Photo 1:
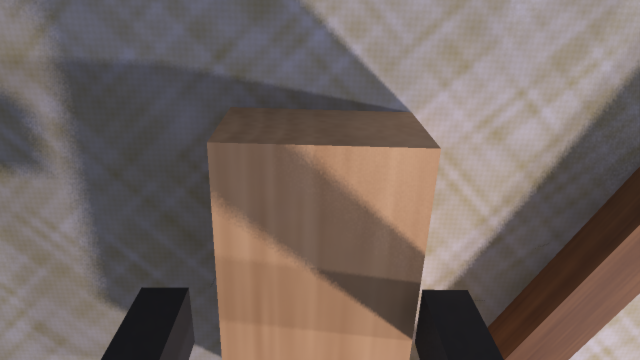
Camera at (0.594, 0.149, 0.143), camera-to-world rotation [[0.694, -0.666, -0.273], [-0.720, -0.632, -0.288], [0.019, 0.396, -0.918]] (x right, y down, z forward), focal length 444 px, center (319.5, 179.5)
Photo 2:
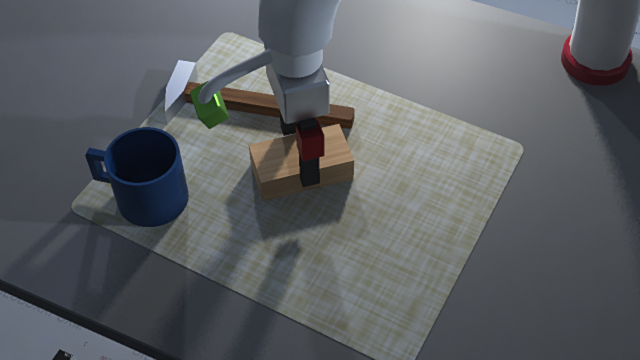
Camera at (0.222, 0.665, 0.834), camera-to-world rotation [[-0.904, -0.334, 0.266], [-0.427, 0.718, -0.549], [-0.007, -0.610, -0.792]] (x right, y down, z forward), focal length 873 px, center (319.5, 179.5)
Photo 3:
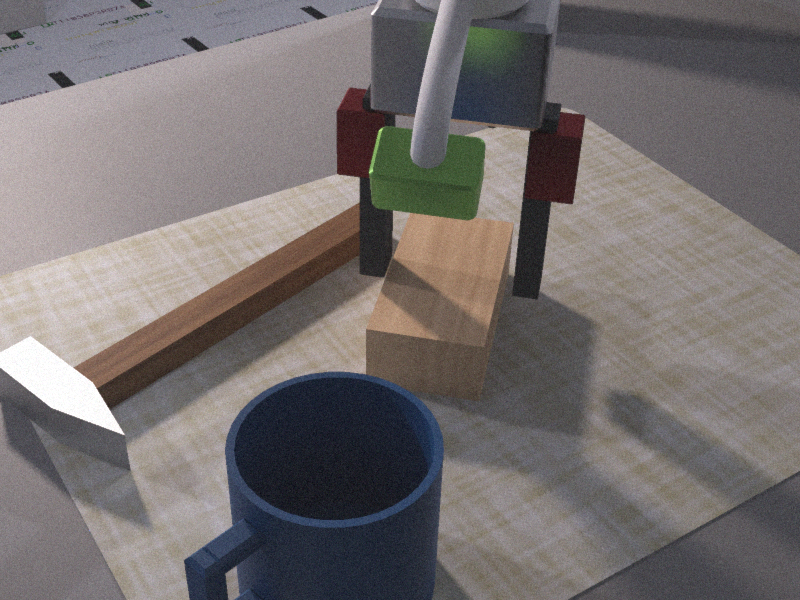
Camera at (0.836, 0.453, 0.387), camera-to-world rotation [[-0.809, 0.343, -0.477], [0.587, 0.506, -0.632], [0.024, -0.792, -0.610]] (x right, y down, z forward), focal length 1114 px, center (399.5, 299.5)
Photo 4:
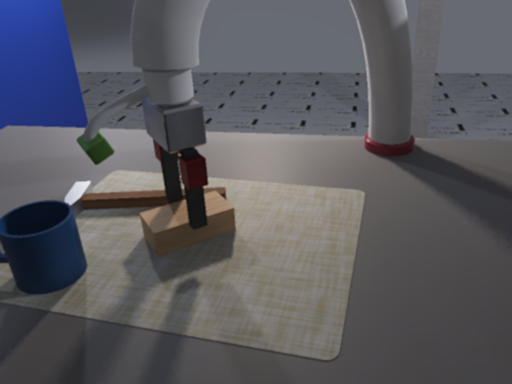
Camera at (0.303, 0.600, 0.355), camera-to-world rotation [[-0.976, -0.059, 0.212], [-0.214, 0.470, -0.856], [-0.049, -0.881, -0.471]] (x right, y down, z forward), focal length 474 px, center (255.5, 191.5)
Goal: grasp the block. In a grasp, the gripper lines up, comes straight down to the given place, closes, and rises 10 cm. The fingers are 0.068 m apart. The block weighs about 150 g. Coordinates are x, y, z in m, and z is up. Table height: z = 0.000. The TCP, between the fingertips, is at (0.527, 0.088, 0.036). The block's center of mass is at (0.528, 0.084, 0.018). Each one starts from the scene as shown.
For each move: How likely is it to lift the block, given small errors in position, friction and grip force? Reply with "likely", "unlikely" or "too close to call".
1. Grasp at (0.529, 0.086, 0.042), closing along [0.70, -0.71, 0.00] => unlikely
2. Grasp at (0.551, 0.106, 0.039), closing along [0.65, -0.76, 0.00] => unlikely
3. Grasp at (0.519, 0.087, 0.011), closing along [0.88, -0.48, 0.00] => unlikely
